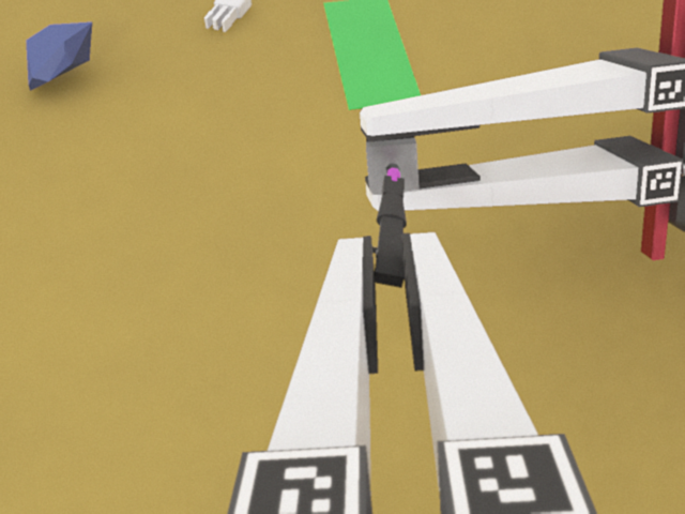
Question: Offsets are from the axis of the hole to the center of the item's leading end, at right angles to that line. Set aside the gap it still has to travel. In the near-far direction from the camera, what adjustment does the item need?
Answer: Move it farther from the camera.

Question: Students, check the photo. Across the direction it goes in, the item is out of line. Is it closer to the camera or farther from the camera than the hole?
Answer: Closer

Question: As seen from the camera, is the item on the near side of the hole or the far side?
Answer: near

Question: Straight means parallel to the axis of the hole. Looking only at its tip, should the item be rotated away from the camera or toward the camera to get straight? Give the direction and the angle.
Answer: Away from the camera, 8°

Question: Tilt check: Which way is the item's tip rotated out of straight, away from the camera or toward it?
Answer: The tip is rotated 8° toward the camera.

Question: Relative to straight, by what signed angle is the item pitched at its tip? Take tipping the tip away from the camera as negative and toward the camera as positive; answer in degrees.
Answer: +8°

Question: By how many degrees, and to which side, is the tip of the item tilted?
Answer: 4° to the right

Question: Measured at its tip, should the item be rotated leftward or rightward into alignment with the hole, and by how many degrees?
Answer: Leftward, 4°

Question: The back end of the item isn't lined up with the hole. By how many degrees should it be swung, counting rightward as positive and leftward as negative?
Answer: +4°
